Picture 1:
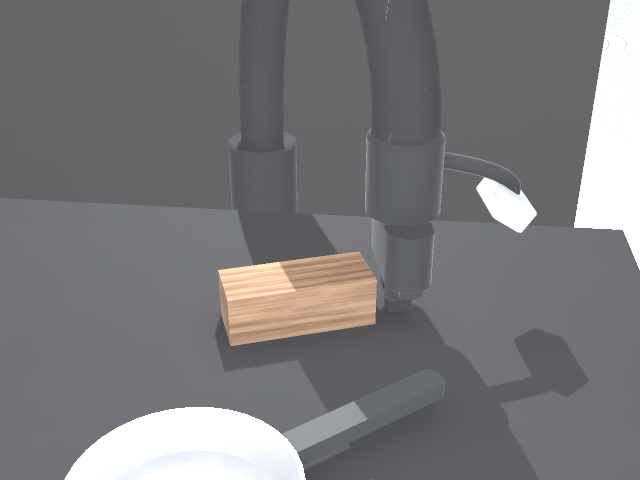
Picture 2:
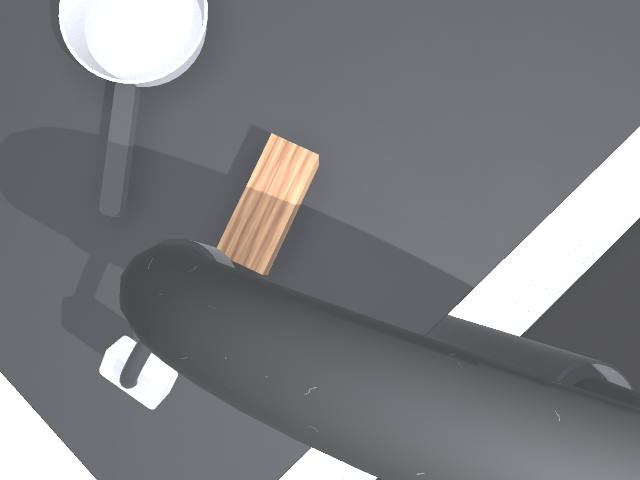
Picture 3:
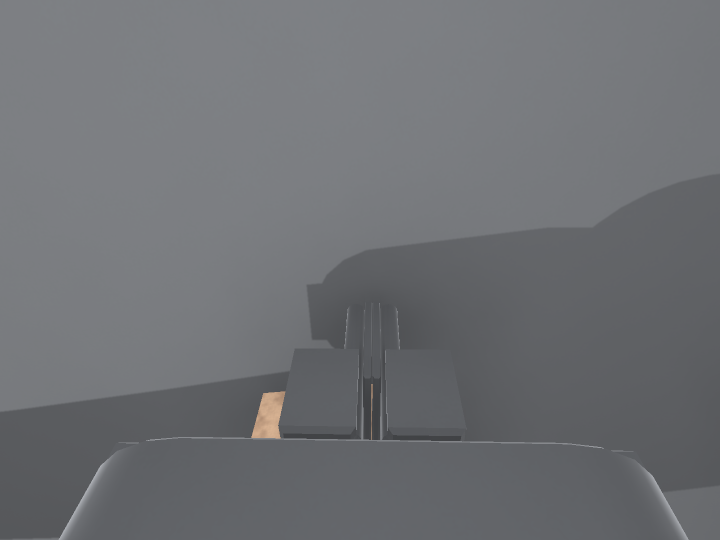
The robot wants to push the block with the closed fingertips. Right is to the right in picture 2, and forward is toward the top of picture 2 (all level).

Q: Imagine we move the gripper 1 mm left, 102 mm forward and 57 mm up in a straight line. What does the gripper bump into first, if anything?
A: The block
